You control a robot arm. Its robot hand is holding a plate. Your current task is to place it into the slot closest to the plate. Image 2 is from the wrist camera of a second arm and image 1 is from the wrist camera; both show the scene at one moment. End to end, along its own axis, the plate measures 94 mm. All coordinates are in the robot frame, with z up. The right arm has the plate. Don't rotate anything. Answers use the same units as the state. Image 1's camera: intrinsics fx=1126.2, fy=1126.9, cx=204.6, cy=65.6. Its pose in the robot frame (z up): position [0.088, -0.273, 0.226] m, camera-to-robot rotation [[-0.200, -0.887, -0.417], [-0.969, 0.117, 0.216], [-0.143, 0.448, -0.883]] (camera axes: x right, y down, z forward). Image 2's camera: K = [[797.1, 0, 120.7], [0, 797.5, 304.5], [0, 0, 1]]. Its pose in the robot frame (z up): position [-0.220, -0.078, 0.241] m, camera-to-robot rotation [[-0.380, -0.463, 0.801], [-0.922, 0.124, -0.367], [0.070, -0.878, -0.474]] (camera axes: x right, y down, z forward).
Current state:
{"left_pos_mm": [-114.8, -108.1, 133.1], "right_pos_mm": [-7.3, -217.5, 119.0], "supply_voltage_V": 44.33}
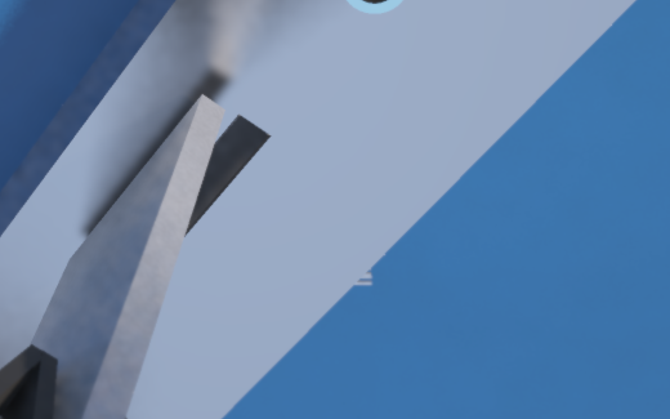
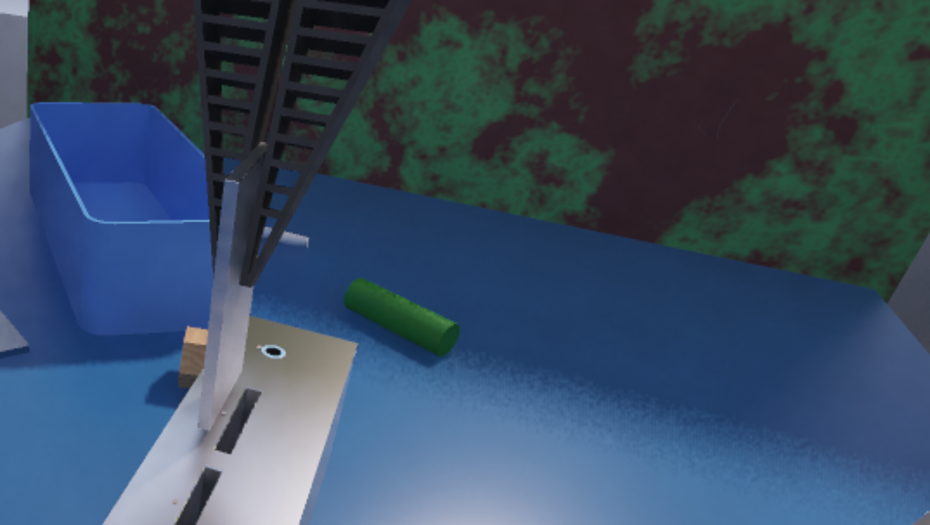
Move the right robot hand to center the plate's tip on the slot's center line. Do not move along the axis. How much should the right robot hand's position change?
[-8.5, -4.0, 0.0]
